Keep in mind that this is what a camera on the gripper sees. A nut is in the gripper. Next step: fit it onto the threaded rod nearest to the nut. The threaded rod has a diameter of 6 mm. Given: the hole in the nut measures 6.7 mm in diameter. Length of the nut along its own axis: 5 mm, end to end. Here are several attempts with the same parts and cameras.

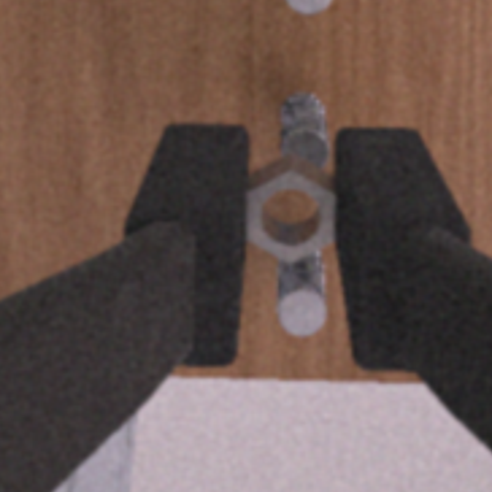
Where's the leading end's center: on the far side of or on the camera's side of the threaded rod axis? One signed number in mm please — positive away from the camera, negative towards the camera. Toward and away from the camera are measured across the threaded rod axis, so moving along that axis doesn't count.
4
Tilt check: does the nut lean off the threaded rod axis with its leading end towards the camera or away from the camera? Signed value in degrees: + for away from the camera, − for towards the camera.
-6

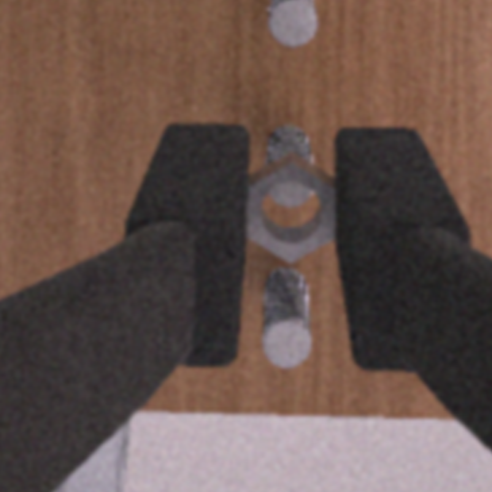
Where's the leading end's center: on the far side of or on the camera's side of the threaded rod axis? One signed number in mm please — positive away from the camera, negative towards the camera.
0
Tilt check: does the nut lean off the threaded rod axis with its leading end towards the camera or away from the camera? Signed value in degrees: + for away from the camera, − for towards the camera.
0

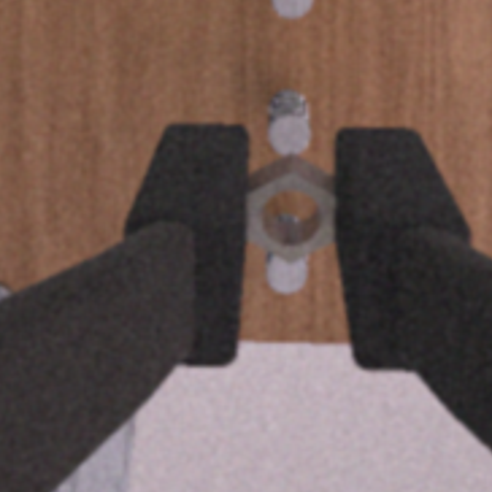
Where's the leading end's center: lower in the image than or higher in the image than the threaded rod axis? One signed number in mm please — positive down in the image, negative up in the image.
0
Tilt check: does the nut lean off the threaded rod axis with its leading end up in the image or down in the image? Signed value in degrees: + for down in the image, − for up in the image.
-10
